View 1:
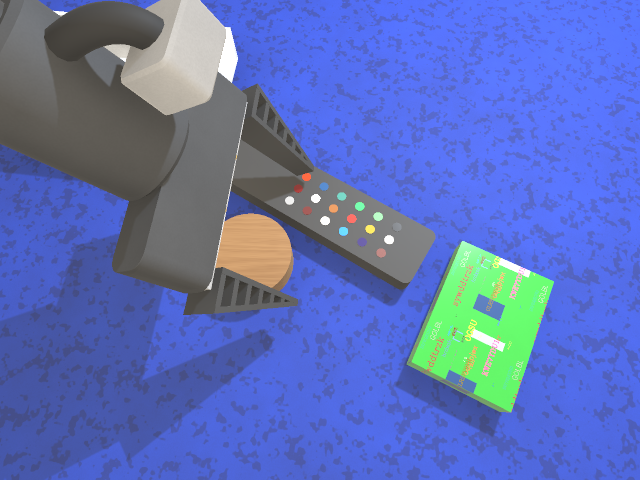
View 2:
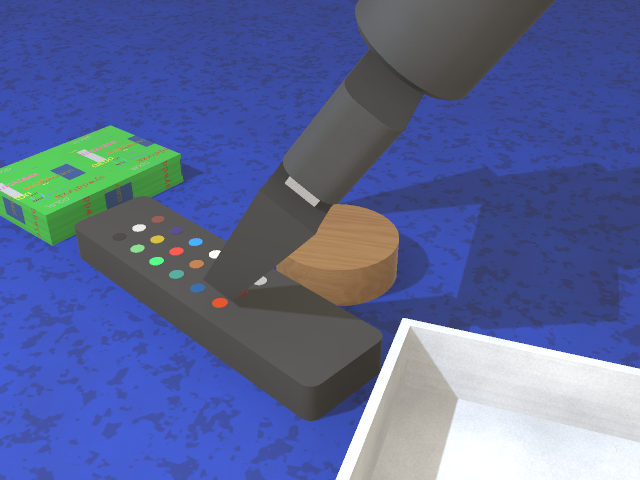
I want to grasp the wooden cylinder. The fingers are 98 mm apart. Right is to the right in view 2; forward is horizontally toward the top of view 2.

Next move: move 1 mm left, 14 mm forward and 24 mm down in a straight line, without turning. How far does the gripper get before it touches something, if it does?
About 6 mm
